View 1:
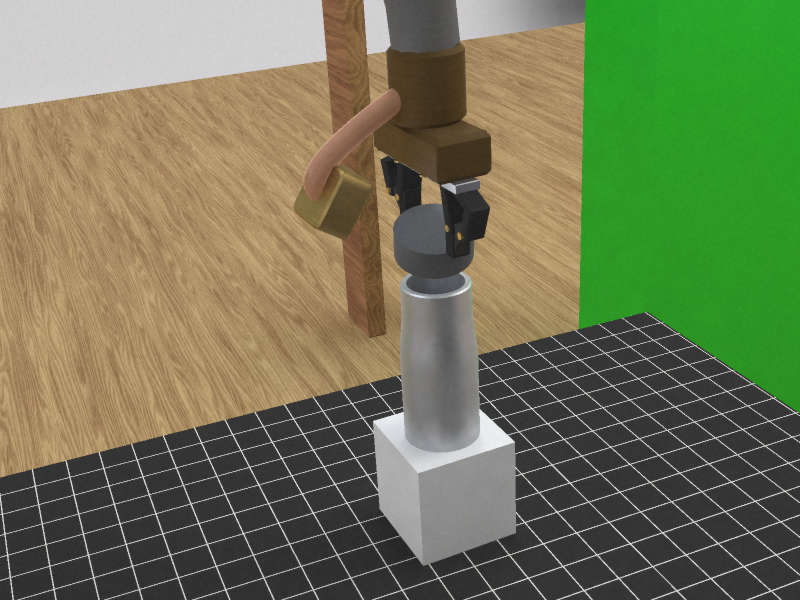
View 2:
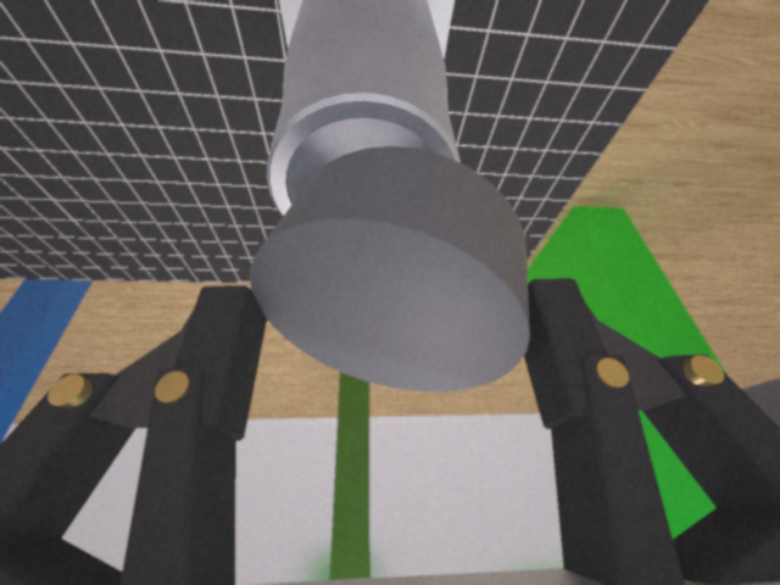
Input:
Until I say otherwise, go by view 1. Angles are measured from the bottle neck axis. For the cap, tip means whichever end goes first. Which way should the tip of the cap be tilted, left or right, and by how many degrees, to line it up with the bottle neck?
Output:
Right, 2 degrees
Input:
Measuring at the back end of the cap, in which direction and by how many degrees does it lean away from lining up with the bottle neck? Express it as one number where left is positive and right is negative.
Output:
-2°
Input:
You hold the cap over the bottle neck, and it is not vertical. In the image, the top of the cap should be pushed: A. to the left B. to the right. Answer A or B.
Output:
A
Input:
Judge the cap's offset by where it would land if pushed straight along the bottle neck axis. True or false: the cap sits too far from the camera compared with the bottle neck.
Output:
True
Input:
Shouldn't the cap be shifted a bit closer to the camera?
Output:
Yes
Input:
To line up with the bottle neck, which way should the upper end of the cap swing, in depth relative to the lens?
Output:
Away from the lens
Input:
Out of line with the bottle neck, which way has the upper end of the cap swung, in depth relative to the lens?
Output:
Toward the lens
